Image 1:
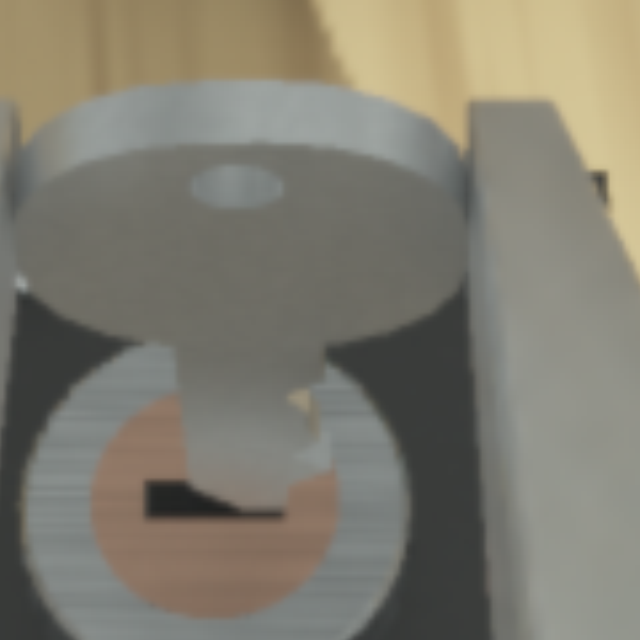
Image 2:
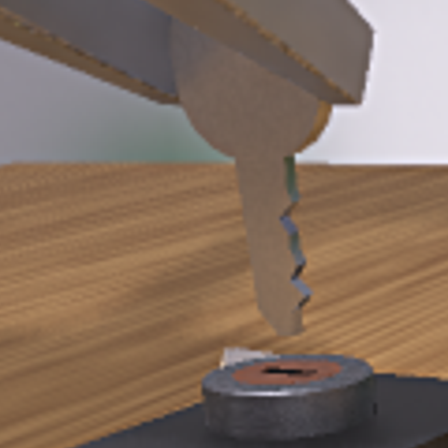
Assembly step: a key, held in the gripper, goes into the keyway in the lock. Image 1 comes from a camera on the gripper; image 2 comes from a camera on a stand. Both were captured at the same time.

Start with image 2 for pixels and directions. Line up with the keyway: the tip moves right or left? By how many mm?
left, 0.9 mm

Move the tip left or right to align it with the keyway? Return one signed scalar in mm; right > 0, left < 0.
-0.9

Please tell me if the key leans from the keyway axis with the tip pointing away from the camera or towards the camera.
away

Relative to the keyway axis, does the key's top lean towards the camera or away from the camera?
towards

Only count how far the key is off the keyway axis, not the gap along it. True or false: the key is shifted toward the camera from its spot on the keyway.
True

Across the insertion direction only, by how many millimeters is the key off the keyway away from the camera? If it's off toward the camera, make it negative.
-3.2 mm

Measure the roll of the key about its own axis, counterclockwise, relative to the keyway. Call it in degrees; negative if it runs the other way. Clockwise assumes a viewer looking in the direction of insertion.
1

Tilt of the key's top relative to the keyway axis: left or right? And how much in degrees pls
left, 3 deg

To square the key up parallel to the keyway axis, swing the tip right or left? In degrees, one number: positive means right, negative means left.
-3
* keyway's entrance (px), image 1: (214, 500)
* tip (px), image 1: (263, 490)
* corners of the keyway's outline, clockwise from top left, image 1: (144, 480), (285, 481), (285, 519), (143, 519)
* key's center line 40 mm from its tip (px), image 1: (233, 115)
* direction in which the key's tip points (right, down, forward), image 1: [0.02, 0.61, 0.79]
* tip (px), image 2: (291, 334)
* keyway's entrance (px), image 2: (287, 372)
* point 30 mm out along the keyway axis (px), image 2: (261, 112)
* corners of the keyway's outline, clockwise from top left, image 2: (257, 371), (268, 367), (317, 372), (306, 376)
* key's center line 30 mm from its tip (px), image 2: (251, 67)
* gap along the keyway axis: 5.1 mm
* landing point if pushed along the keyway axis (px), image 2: (295, 377)
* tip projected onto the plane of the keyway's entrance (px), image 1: (265, 534)
